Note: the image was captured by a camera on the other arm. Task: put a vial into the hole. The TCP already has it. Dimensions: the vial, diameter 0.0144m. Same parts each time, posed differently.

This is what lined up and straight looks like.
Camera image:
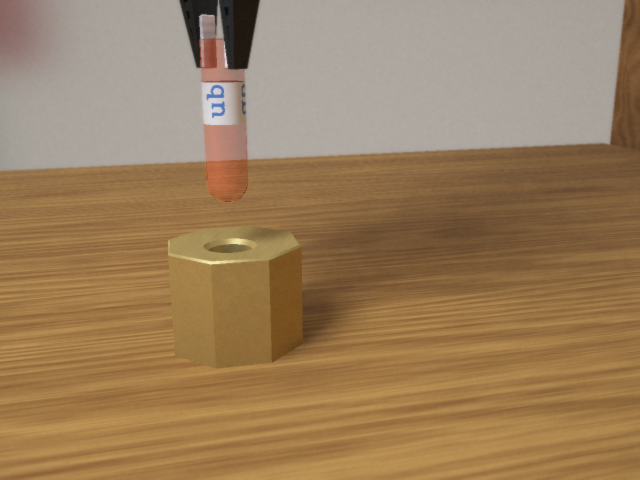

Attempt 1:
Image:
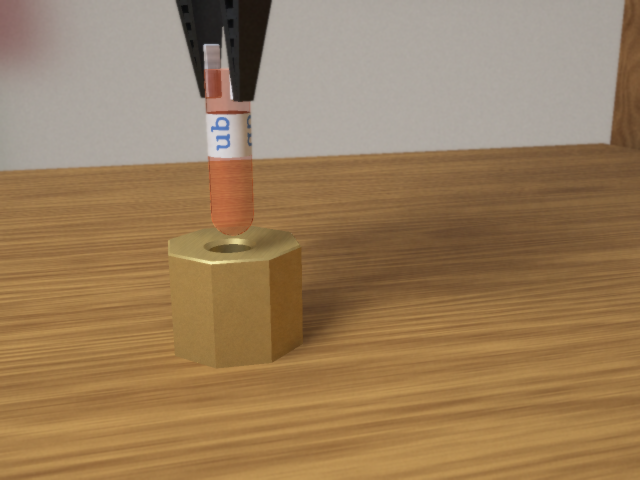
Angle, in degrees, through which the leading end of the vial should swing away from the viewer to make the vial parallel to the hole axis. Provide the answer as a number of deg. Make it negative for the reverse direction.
0
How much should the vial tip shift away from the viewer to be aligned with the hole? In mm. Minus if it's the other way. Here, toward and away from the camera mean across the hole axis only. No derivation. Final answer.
10
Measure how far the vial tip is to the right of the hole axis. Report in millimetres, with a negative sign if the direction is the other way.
1
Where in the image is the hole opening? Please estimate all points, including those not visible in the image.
(230, 245)
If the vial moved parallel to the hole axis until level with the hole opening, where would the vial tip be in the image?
(234, 253)
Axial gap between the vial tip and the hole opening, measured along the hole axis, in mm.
6 mm
